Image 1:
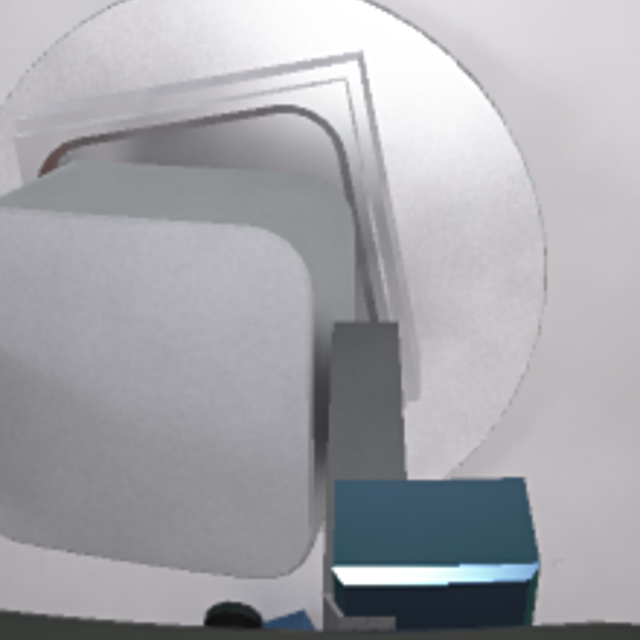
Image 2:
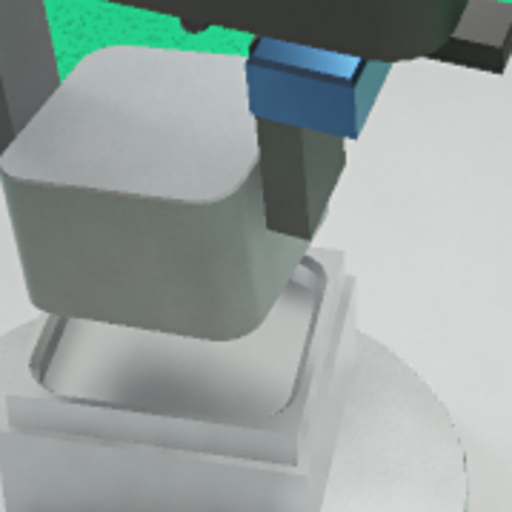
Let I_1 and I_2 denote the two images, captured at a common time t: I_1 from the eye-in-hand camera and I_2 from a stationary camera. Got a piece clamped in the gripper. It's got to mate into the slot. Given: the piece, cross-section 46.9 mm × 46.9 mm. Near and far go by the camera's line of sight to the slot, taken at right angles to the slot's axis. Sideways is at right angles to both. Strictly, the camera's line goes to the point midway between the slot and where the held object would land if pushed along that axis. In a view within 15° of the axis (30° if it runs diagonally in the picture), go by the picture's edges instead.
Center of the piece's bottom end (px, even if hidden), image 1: [195, 322]
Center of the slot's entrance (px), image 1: [207, 277]
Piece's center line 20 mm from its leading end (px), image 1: [150, 371]
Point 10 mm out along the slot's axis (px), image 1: [196, 295]
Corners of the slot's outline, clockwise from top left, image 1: [35, 154], [327, 106], [382, 393], [100, 429]
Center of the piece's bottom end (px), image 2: [179, 252]
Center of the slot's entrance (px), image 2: [180, 319]
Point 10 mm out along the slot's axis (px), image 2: [178, 279]
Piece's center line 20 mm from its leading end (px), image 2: [163, 165]
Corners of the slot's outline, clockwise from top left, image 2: [92, 232], [325, 258], [282, 419], [27, 384]
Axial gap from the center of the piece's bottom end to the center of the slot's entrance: 18.0 mm
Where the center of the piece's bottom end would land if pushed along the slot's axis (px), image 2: [183, 326]
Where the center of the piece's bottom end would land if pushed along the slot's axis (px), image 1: [215, 287]
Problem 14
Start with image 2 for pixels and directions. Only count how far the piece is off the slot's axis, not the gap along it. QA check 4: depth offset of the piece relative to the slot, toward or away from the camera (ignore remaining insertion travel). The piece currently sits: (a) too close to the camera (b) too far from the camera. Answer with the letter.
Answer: a
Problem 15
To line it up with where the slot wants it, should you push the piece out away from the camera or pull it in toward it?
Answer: Push out
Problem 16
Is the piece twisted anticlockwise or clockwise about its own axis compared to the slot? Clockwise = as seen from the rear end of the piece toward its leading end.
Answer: Clockwise
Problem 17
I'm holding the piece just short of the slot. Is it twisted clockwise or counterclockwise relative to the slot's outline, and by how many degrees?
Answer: Clockwise, 11 degrees.
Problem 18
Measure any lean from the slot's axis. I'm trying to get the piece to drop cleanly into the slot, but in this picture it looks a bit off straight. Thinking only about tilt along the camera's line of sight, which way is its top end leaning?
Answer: Away from the camera
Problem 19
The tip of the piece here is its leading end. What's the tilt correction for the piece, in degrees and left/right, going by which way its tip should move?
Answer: 6° left
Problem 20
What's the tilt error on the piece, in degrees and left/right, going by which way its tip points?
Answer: 6° right
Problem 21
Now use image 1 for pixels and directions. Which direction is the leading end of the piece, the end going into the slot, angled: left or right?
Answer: right
